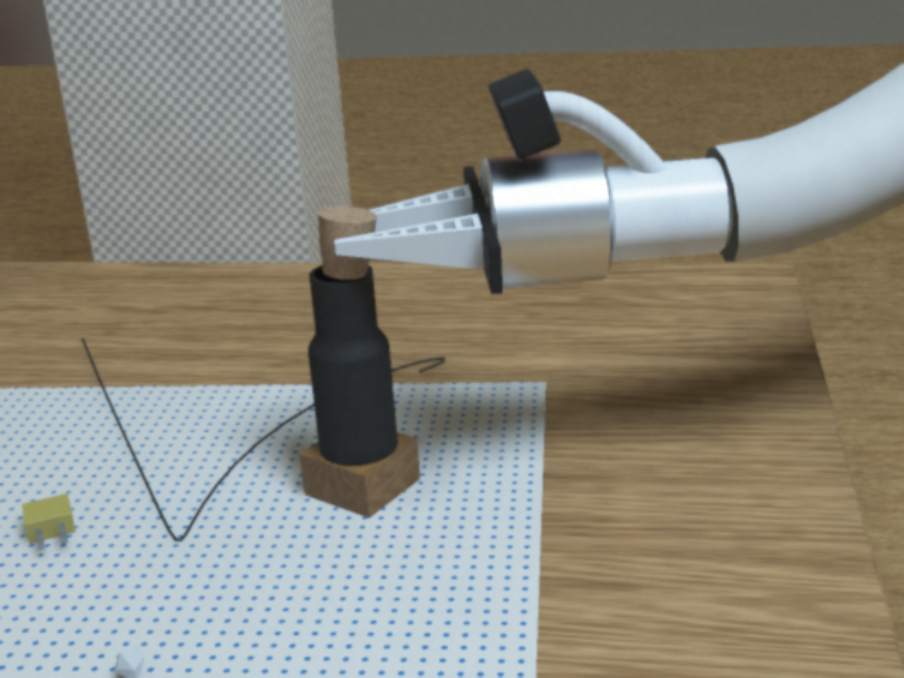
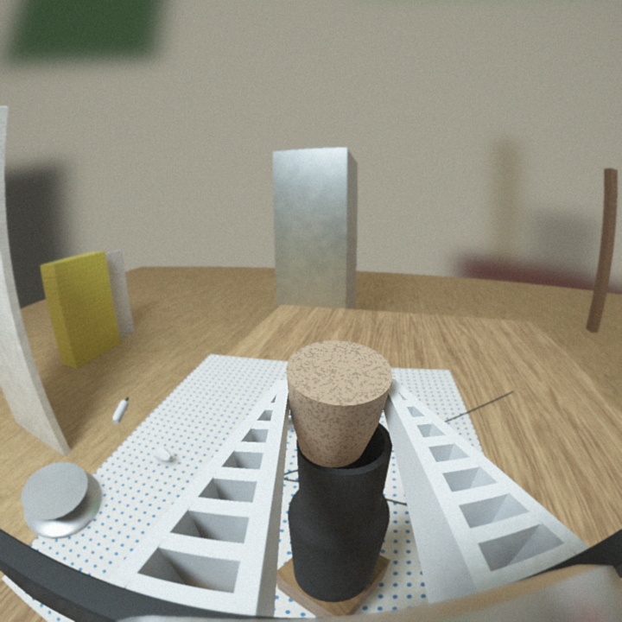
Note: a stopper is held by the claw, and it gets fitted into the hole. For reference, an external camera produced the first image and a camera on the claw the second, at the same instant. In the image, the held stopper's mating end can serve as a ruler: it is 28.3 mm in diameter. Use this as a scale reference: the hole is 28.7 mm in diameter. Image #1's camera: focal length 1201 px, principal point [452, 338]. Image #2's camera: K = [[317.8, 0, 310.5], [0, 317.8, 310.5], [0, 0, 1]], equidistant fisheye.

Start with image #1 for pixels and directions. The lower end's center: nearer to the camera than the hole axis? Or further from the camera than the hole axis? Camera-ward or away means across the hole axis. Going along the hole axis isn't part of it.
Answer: Nearer
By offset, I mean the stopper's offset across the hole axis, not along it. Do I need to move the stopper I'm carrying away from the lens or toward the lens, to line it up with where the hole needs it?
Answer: I need to move it away from the lens.
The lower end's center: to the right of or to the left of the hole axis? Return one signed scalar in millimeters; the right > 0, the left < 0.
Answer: 2.1
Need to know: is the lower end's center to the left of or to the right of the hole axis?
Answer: Right
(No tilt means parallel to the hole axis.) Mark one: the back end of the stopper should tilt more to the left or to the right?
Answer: left
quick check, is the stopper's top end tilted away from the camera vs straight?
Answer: yes
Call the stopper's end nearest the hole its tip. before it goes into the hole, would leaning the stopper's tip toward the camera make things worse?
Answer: yes
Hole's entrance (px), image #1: [340, 272]
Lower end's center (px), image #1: [344, 272]
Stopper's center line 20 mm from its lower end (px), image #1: [346, 235]
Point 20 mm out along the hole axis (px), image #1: [337, 236]
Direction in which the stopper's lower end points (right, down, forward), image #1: [-0.08, 0.92, 0.37]
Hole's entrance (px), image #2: [344, 440]
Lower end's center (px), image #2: [331, 441]
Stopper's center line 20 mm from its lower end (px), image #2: [336, 398]
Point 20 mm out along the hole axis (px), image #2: [347, 393]
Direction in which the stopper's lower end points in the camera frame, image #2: [-0.03, 0.89, 0.45]
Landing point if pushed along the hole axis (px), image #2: [331, 444]
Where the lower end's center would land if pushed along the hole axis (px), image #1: [345, 275]
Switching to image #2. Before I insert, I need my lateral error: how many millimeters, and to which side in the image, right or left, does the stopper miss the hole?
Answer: 4.4 mm, left
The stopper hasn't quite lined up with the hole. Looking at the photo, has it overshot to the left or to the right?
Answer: It has overshot to the left.
